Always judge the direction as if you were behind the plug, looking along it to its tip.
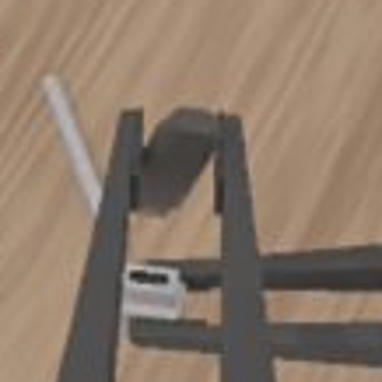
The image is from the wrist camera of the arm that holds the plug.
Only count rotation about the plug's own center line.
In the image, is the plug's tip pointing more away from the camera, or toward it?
away
